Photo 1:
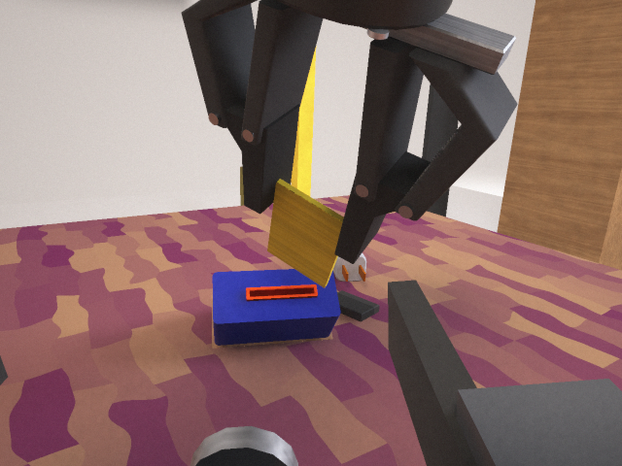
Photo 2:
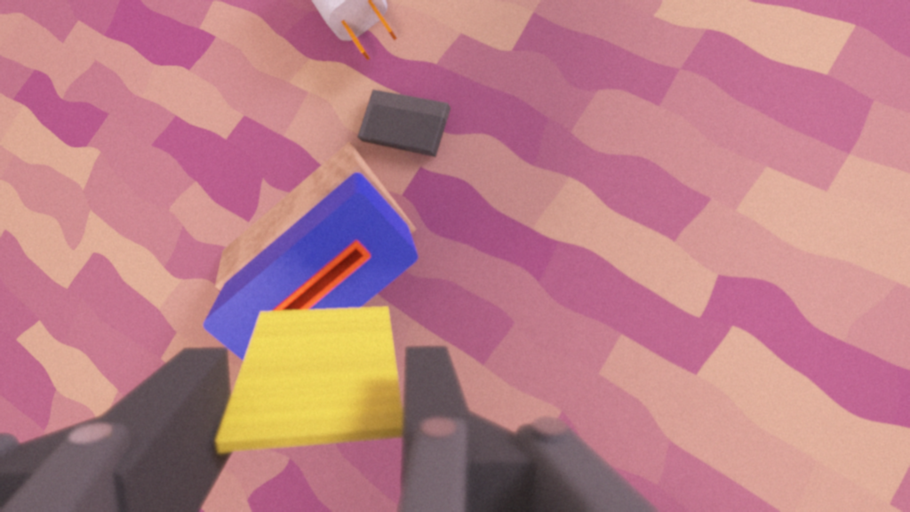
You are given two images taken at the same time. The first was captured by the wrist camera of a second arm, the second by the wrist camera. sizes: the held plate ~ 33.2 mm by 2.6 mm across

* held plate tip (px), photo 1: (296, 267)
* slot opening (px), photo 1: (282, 291)
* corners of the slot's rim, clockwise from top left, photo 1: (249, 290), (313, 287), (314, 293), (249, 296)
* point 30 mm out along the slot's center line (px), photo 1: (288, 262)
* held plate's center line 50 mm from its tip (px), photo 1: (312, 203)
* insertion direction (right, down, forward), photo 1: [-0.16, 0.56, 0.81]
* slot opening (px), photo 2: (318, 287)
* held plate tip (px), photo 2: (325, 313)
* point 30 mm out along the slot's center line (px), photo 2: (312, 333)
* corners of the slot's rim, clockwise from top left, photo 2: (273, 317), (356, 248), (363, 256), (281, 324)
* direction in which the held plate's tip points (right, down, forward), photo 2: [-0.17, -0.35, 0.92]
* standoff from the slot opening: 25 mm
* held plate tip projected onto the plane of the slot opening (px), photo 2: (328, 277)
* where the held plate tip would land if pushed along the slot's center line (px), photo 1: (290, 291)

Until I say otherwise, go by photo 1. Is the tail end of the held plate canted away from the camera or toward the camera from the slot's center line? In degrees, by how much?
0°

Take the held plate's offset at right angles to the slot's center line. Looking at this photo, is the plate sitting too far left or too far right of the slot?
It's sitting too far right.

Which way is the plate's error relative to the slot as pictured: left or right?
Right

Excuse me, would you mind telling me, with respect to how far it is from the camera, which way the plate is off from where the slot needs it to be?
Too far from the camera

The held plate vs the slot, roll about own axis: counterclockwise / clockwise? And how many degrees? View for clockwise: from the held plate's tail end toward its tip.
clockwise, 41°

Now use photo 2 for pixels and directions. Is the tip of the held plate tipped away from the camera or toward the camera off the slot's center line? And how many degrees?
0°

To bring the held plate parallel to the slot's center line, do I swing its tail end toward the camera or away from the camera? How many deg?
0°
